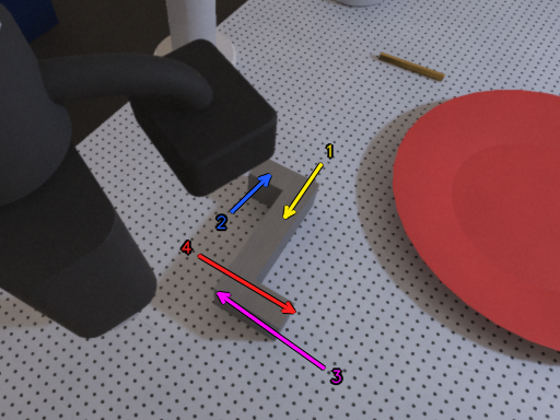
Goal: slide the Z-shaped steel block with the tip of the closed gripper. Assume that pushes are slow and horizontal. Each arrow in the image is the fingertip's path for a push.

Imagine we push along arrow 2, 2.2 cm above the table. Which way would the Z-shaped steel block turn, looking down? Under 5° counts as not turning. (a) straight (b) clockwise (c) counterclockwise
b
